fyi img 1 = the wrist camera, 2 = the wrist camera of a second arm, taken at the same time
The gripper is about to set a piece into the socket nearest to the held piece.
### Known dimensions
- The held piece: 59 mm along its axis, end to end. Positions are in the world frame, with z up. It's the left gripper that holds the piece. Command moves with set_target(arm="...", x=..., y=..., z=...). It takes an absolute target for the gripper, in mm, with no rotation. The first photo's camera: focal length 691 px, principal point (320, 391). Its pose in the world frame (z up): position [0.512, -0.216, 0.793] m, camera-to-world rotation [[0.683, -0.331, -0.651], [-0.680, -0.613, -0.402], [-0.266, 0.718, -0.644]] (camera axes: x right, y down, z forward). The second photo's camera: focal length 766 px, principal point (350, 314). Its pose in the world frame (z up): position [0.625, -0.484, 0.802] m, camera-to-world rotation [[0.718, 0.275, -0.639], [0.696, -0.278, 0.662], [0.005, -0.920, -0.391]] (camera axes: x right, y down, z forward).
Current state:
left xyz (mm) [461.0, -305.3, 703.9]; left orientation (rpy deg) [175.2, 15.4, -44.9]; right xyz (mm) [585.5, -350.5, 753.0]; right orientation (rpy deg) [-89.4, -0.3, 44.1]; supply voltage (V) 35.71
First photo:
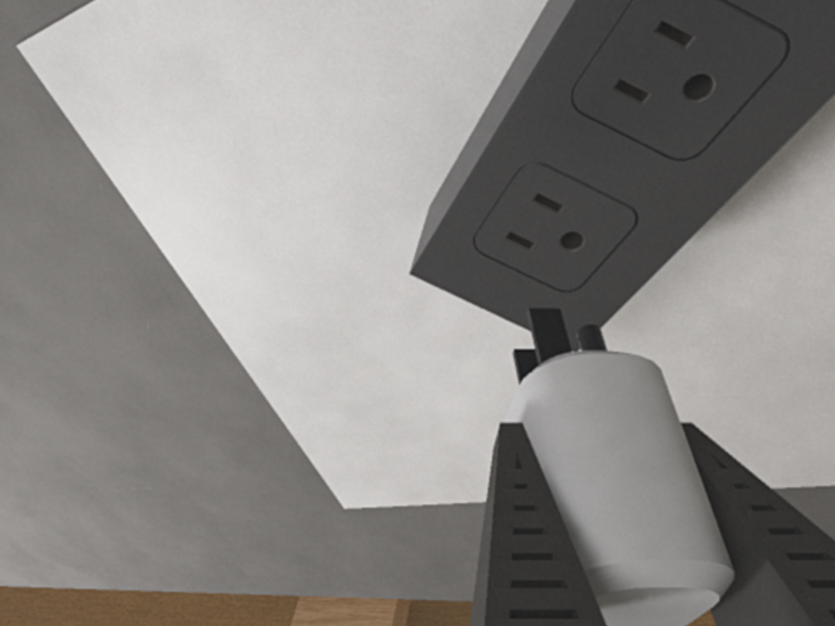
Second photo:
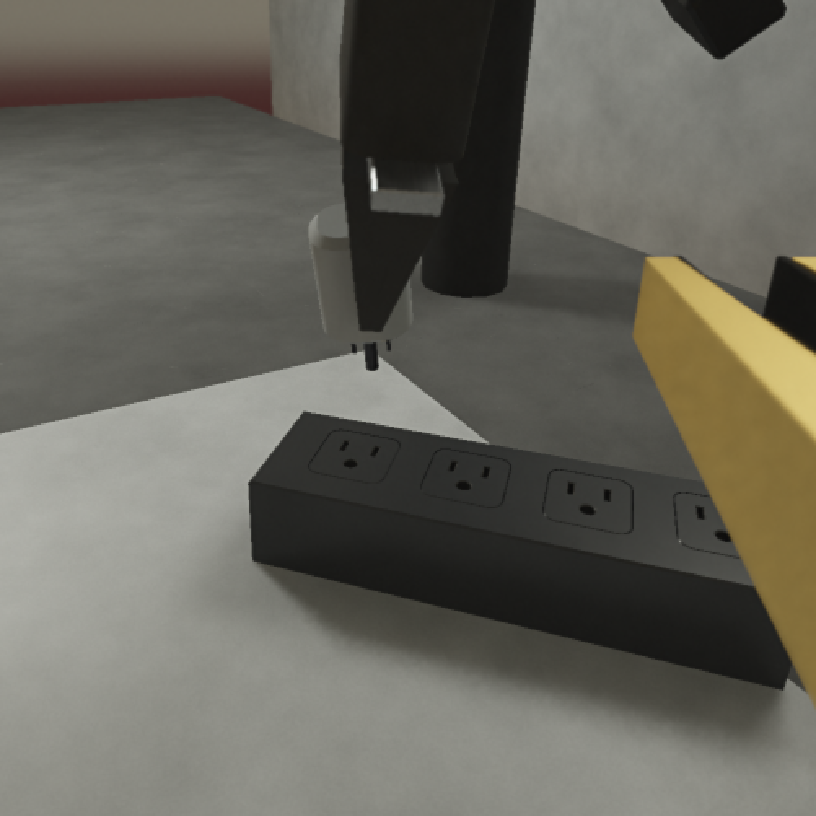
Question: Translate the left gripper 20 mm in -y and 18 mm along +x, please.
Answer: set_target(arm="left", x=479.0, y=-325.3, z=703.9)
